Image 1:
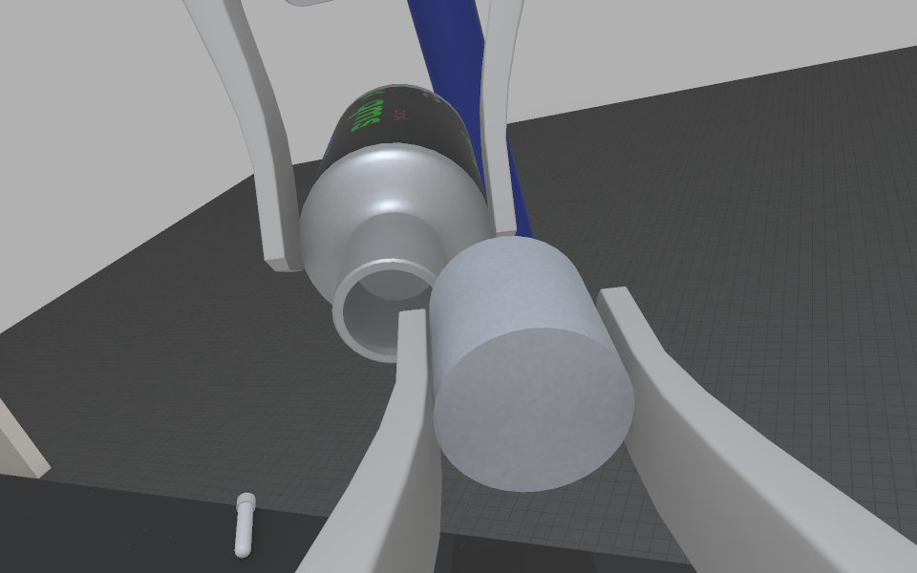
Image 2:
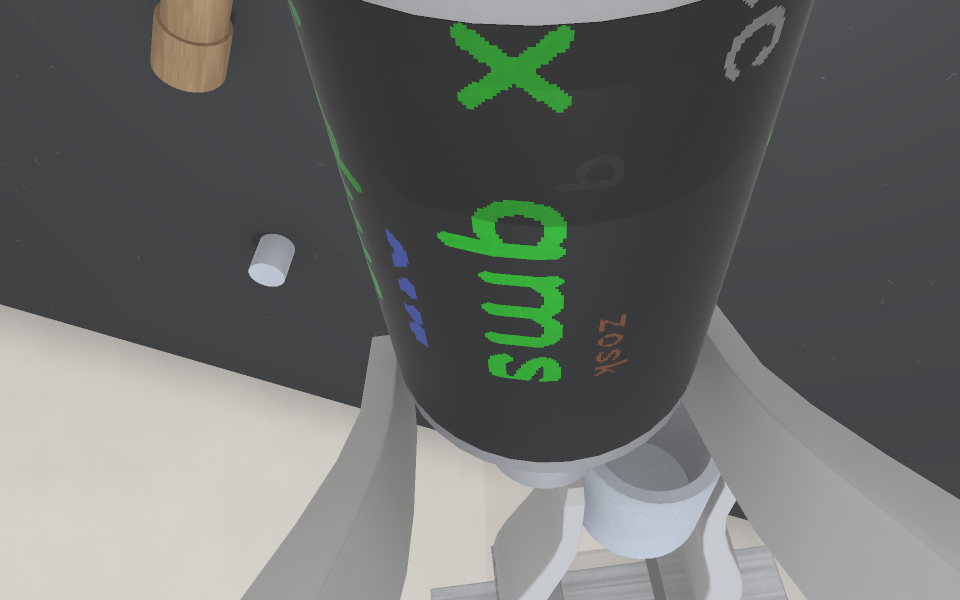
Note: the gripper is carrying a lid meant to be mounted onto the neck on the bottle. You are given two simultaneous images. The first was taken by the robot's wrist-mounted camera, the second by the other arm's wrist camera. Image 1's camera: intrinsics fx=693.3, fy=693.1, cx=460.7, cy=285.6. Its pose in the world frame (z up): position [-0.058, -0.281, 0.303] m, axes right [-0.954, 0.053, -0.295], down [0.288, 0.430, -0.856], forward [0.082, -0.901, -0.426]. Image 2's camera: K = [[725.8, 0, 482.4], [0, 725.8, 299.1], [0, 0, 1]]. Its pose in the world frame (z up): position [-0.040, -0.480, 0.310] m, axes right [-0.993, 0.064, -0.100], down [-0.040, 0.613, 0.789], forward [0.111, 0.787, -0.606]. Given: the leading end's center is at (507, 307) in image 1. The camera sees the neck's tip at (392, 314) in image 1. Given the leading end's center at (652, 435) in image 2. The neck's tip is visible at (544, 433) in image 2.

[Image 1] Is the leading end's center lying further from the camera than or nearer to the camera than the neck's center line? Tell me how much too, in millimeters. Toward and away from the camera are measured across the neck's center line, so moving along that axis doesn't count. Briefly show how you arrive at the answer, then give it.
Image 1: leading end at (507, 307), neck at (392, 314)
Image 2: leading end at (652, 435), neck at (544, 433)
Let g be the gap along the axis, d the offset away from image 1's camera, and s the offset to the right in image 1
s ≈ 17.5 mm
In image 1 it looks -1.9 mm out along the axis: 0.49 g + 0.86 d - 0.15 s = -1.9
In image 2 it looks -0.1 mm out along the axis: 0.44 g - 0.88 d - 0.16 s = -0.1
Solving: g = 3.7 mm, d = -1.2 mm
=> Nearer, 1.2 mm
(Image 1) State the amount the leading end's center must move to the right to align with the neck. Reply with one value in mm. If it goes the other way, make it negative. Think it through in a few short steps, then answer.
Leading end at (507, 307), neck at (392, 314)
Gap along the axis ≈ 3.7 mm
Pushed straight on, it lands at (504, 296)
Its miss has a component of 113.4 px to the right
Scale that way ≈ 6.47 px/mm
Offset = 113.4 / 6.47 = 17.5 mm
=> -17.5
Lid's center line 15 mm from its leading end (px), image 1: (521, 362)
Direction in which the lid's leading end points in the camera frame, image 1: [-0.06, -0.45, 0.89]
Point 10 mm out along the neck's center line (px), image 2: (543, 459)
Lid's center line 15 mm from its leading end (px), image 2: (642, 472)
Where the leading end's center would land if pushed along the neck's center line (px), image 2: (655, 424)
